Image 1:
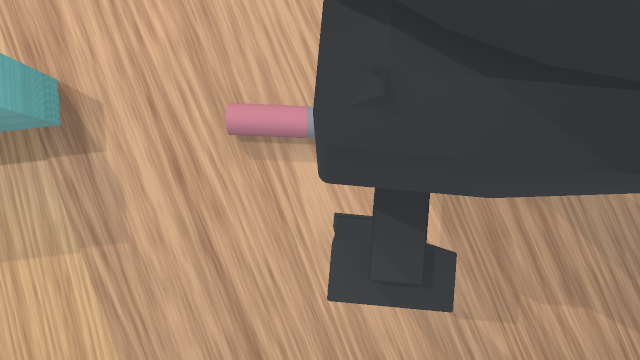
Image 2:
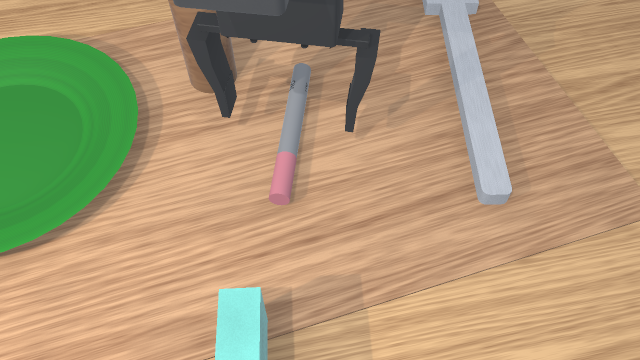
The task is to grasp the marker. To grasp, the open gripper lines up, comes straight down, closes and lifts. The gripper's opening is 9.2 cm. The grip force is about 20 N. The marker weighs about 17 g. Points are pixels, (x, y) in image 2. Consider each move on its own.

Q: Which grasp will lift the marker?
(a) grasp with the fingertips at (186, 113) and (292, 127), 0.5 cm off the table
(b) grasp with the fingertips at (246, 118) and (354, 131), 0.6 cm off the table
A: (b)

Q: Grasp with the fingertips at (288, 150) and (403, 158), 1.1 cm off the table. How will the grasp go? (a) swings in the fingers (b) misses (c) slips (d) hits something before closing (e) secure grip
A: d

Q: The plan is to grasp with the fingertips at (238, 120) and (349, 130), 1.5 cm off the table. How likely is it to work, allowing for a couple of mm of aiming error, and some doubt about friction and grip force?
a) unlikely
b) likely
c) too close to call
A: a

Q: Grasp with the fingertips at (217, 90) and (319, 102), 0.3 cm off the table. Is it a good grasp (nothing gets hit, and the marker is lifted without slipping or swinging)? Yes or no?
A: No

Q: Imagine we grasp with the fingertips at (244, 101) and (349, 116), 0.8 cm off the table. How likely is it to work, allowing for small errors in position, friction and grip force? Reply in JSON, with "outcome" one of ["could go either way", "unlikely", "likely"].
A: {"outcome": "could go either way"}
